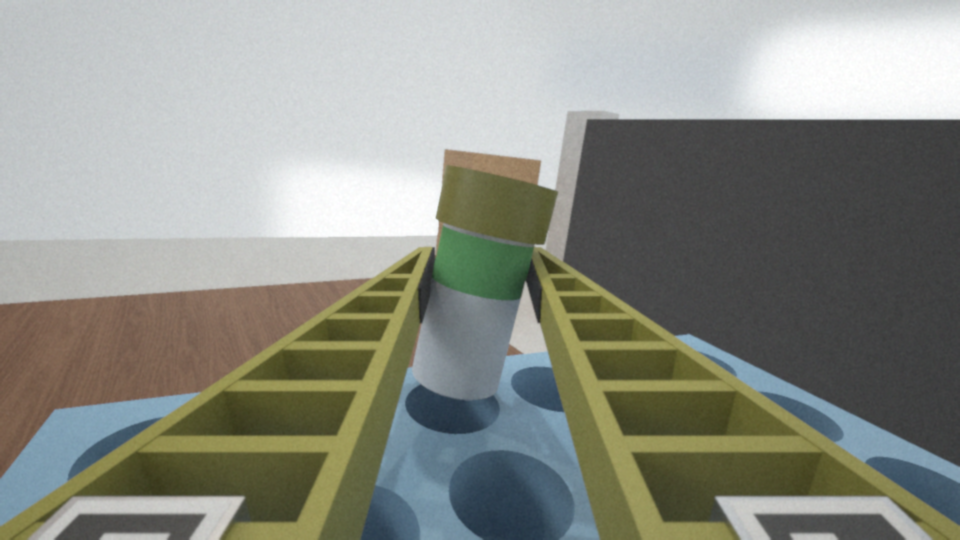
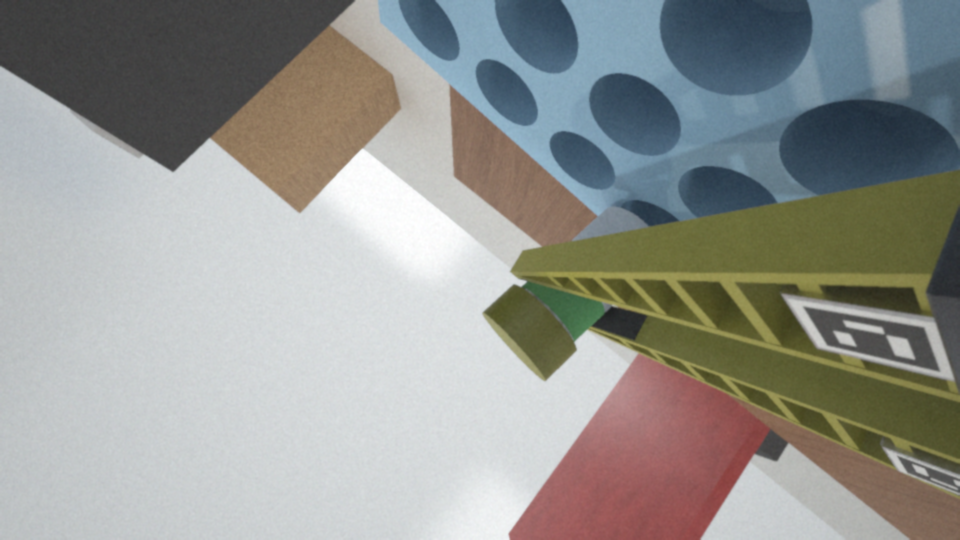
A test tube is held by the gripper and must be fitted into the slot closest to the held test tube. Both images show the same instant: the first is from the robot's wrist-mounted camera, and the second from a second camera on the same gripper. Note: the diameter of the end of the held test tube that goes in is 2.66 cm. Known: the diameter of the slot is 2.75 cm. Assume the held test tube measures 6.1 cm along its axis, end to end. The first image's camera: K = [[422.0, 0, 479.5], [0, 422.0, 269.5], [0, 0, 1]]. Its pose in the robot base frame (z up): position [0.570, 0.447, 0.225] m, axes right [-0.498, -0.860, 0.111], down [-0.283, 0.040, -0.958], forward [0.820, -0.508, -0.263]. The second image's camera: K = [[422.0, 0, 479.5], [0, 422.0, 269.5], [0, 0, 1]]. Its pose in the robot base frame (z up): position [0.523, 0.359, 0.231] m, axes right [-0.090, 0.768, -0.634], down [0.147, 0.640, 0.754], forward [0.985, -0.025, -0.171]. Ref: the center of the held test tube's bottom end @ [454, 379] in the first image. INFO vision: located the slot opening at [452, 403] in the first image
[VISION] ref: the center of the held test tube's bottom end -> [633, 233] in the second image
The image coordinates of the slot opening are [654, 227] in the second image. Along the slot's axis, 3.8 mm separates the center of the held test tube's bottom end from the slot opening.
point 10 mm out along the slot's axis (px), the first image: [456, 372]
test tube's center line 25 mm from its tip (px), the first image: [473, 301]
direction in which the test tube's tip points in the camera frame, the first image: [-0.23, 0.96, 0.18]
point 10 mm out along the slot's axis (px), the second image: [638, 248]
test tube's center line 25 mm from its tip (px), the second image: [585, 277]
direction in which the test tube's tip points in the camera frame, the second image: [0.74, -0.66, 0.15]
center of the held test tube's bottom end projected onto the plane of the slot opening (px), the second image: [638, 225]
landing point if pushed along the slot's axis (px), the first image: [453, 390]
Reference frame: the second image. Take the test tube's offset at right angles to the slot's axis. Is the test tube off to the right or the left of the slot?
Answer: It's off to the left.
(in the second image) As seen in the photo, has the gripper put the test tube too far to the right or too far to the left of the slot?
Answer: It has put it too far to the left.
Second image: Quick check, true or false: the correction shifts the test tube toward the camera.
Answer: True
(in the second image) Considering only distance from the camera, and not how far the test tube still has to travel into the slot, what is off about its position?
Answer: It is too far from the camera
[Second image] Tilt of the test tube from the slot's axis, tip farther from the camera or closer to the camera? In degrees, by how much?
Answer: 1° farther
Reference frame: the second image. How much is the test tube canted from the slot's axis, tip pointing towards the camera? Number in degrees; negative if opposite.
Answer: -1
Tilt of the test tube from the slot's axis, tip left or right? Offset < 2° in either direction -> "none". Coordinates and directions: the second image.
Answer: right
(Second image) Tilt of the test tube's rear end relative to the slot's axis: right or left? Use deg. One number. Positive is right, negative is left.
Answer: -8
